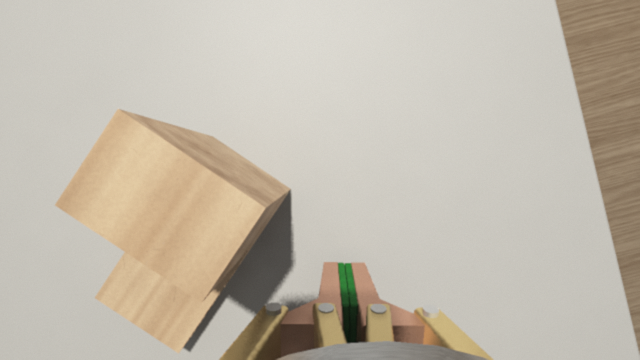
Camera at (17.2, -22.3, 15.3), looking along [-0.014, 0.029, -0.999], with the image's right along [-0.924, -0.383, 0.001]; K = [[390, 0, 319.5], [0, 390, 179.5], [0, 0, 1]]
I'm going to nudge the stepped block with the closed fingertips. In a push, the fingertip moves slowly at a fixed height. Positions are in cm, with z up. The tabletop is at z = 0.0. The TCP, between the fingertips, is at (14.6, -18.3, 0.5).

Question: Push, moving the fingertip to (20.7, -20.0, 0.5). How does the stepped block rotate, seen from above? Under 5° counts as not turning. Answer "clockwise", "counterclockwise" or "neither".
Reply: counterclockwise

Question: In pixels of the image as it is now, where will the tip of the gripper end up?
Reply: (212, 187)

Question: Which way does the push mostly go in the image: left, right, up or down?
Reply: left
